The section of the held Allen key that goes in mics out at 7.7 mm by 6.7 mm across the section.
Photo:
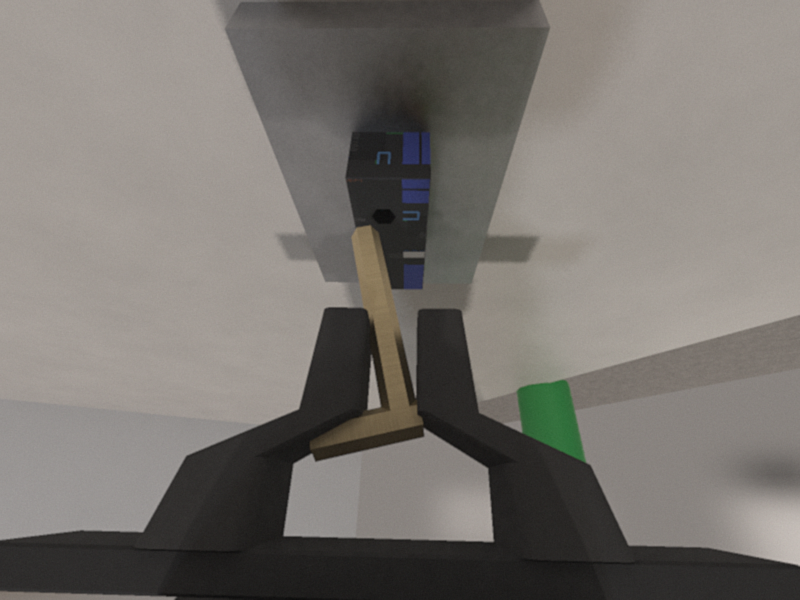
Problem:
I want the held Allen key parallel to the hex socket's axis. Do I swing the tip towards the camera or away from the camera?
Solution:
towards
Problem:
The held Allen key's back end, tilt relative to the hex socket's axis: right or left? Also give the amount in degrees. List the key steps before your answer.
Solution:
Tip at (364, 233)
50 mm back along its center line: (399, 410)
If it were straight, that would be at (346, 416)
The difference has a component of 52.7 px right
At about 4.72 px/mm, that's 52.7 / 4.72 = 11.2 mm
Its back end leans asin(11.2 / 50) = 13° that way, so its tip points left
=> 13 deg right
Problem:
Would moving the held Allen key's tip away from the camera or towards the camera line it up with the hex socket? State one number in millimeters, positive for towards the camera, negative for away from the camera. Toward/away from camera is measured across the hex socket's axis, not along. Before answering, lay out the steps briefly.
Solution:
Tip at (364, 233), hex socket at (383, 216)
Gap along the axis ≈ 13.7 mm
Pushed straight in, it lands at (368, 199)
Its miss has a component of 15.9 px towards the camera
Scale that way ≈ 2.29 px/mm
Offset = 15.9 / 2.29 = 6.9 mm
=> -6.9
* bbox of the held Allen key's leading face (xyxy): [353, 225, 375, 241]
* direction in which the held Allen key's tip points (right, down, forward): [-0.21, -0.84, 0.50]
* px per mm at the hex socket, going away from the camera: 2.2
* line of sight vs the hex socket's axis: 47 deg
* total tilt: 13 deg
